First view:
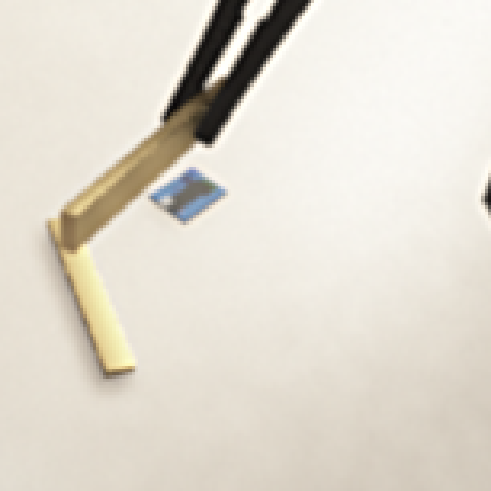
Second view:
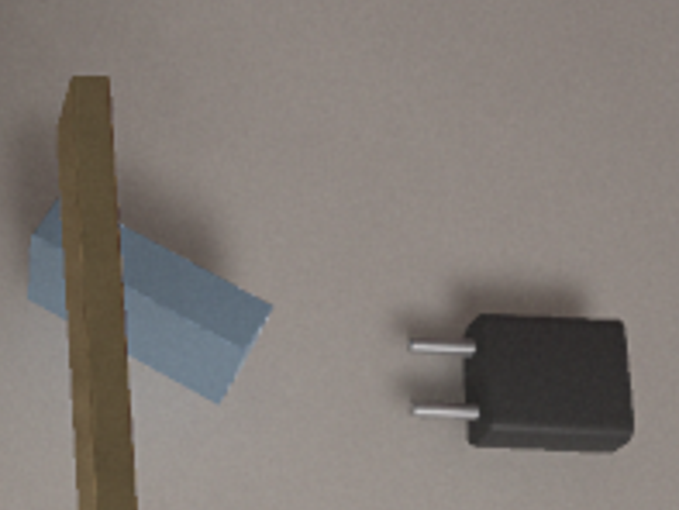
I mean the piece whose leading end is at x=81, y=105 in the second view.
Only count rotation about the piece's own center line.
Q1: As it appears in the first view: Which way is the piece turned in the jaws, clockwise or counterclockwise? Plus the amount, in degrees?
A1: Counterclockwise, 6 degrees
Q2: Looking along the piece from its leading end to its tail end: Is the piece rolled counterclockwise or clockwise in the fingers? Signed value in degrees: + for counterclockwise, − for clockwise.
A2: 6
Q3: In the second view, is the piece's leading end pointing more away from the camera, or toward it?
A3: Away
